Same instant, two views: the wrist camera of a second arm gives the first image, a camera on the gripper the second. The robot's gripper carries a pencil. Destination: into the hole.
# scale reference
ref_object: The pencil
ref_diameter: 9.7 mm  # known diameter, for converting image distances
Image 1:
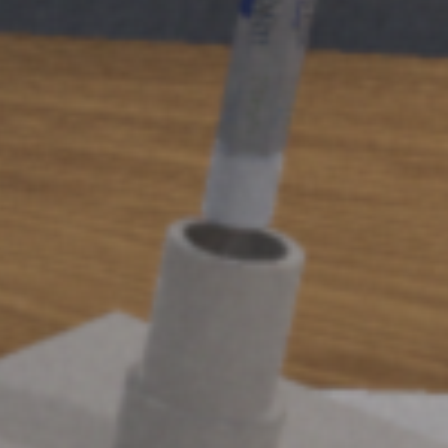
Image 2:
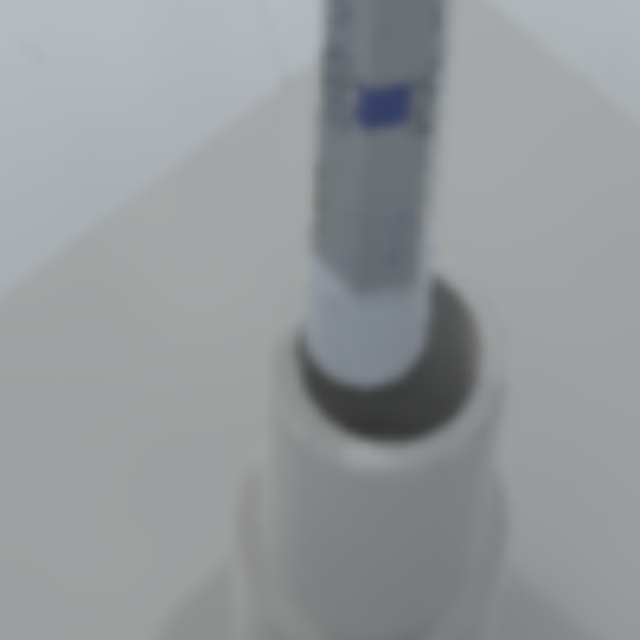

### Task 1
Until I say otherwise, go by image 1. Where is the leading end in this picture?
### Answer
(234, 222)
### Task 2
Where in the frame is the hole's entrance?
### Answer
(236, 241)
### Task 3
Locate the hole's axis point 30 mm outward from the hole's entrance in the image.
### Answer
(278, 33)
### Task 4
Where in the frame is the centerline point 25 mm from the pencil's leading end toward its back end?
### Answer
(268, 50)
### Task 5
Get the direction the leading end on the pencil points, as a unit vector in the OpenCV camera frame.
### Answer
[-0.18, 0.92, 0.34]
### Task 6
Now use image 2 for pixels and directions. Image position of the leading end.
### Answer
(364, 333)
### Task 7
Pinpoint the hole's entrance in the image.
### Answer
(389, 348)
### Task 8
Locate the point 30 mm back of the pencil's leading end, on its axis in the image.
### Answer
(385, 70)
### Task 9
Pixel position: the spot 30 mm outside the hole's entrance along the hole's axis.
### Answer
(414, 88)
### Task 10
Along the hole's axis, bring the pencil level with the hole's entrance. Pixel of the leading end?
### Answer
(363, 348)
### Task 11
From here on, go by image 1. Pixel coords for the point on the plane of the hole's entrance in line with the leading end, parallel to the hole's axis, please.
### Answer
(232, 235)
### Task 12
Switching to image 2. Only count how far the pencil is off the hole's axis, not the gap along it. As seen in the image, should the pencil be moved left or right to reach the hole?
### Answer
Right
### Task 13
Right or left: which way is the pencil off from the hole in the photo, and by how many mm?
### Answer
Left, 2.1 mm
